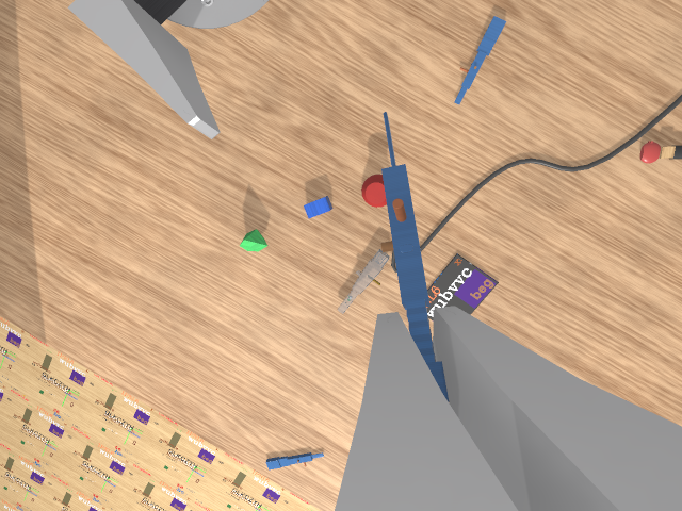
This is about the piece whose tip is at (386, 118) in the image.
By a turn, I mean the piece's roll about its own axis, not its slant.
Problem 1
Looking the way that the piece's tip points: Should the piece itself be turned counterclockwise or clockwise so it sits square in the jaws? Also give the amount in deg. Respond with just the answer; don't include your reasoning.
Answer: 14° clockwise
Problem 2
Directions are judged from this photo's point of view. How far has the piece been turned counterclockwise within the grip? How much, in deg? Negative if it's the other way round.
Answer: 14
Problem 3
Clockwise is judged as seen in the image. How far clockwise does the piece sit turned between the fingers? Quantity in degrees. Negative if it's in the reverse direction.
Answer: -14
